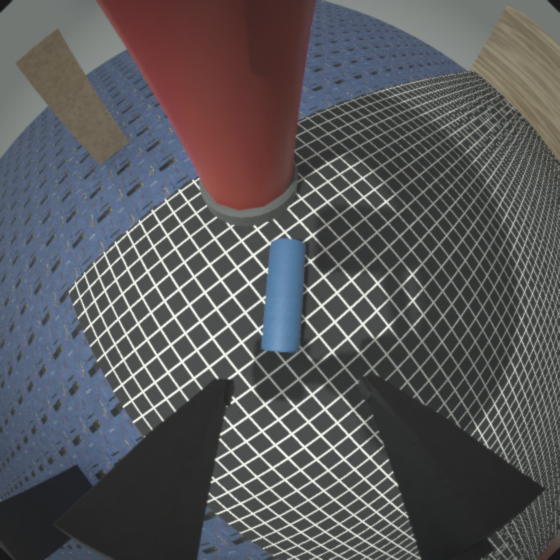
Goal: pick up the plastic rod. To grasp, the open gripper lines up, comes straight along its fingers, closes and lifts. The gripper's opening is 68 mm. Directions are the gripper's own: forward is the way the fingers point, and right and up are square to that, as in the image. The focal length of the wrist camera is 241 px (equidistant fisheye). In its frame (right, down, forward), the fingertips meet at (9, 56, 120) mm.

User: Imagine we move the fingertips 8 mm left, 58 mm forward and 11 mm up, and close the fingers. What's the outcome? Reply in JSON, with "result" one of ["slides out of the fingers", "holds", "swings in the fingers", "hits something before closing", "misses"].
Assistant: {"result": "holds"}

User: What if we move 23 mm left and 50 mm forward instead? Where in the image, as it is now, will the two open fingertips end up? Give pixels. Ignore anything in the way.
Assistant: (214, 342) and (307, 343)

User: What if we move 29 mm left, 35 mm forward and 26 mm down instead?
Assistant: (206, 381) and (300, 383)

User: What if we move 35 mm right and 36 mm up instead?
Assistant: (301, 324) and (424, 318)
